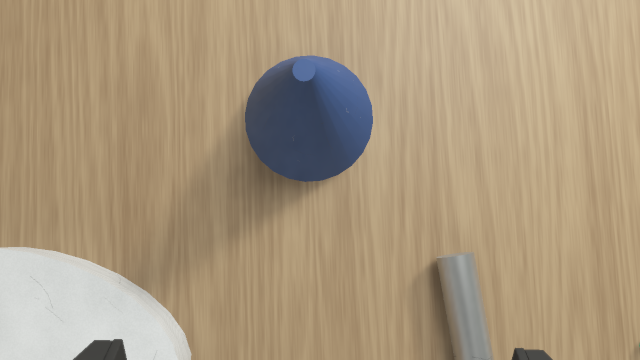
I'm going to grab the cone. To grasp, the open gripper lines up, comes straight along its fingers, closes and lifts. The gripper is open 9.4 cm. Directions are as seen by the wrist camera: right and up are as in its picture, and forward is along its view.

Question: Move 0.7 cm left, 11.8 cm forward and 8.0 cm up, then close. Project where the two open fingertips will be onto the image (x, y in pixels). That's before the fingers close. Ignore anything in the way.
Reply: (201, 97) and (405, 102)

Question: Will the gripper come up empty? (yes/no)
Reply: no
